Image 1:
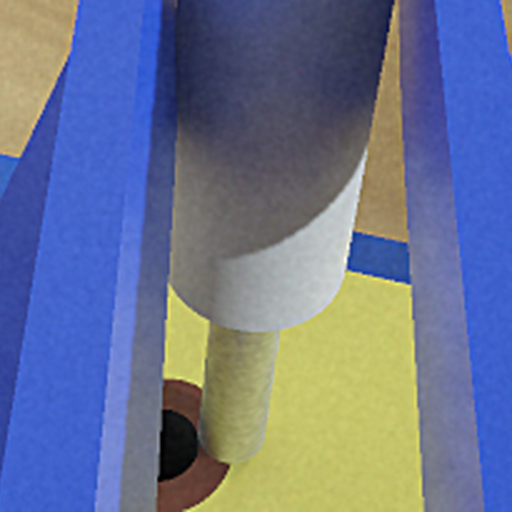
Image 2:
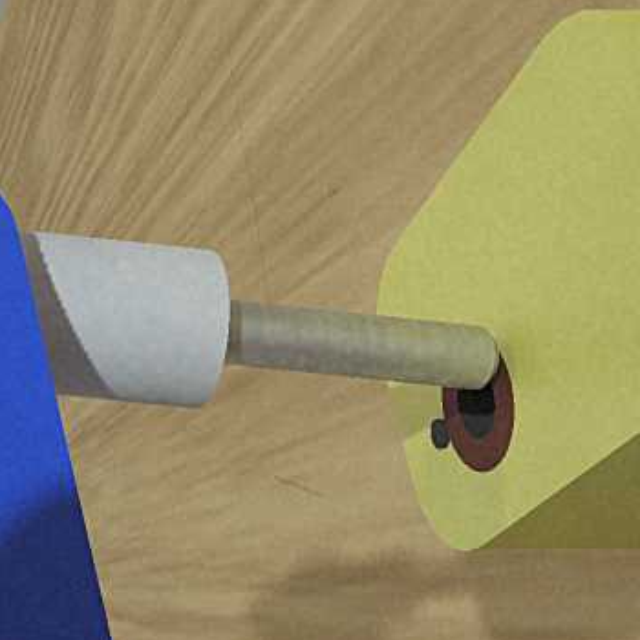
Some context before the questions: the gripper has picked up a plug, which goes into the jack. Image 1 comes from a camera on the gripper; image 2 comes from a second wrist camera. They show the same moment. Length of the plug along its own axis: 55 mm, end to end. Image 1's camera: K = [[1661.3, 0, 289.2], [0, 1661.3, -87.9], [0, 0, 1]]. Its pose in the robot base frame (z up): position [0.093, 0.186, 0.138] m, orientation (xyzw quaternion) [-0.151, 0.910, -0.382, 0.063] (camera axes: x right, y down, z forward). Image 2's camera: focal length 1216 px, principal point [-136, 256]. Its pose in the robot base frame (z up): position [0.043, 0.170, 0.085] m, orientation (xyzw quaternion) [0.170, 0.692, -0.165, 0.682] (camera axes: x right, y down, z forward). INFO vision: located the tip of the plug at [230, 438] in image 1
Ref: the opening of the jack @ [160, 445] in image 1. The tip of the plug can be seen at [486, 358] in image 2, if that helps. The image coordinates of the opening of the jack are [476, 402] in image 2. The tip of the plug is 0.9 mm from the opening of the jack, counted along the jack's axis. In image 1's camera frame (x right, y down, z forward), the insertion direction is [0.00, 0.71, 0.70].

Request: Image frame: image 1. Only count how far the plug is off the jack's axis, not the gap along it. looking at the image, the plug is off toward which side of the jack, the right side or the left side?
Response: the right side

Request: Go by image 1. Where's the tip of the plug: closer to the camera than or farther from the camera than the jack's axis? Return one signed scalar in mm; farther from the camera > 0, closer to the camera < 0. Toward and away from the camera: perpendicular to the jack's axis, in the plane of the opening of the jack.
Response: -1

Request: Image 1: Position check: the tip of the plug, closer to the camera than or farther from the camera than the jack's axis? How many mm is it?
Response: 1 mm closer

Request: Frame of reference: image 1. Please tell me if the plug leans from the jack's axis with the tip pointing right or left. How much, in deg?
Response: 6 degrees left

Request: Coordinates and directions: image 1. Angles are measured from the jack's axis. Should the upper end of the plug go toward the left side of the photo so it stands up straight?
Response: Yes

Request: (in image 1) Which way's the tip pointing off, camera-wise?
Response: Toward the camera.

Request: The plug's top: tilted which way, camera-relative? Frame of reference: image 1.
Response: Away from the camera.
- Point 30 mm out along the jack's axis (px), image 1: [126, 138]
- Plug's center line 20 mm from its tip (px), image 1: [256, 229]
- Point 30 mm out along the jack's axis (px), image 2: [13, 404]
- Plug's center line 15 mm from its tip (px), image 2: [249, 334]
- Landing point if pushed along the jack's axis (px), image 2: [501, 358]
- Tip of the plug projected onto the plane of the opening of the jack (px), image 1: [231, 446]
